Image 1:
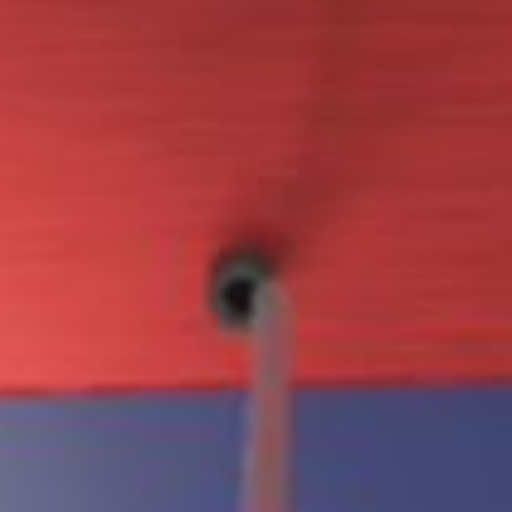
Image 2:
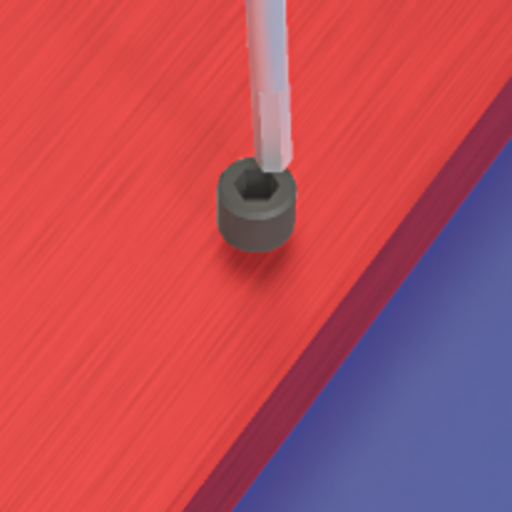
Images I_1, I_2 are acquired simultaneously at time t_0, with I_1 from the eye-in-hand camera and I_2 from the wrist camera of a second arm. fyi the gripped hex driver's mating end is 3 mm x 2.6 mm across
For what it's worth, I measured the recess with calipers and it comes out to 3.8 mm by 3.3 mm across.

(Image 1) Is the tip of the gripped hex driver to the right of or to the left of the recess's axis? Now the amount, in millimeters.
Right, 2.7 mm
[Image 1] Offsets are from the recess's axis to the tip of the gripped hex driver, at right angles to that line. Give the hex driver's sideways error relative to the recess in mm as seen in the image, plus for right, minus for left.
+2.7 mm
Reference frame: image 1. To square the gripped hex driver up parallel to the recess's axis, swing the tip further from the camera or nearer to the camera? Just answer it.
Nearer
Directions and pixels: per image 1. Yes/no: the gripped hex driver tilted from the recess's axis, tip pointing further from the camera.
Yes
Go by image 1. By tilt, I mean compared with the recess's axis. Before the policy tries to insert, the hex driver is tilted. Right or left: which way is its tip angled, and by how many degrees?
Right, 2 degrees
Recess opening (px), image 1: [240, 297]
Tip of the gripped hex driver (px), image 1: [270, 296]
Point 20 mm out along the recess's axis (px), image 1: [245, 367]
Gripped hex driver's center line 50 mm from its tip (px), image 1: [265, 472]
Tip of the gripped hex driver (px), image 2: [273, 160]
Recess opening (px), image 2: [256, 184]
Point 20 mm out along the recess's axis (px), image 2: [260, 13]
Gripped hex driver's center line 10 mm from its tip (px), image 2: [269, 78]
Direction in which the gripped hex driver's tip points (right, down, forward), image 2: [0.04, 0.47, 0.88]
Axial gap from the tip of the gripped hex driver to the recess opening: 0.2 mm
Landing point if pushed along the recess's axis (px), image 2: [273, 162]
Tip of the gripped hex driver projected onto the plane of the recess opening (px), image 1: [270, 295]
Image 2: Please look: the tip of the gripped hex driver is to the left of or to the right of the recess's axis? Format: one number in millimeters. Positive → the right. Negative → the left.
1.3
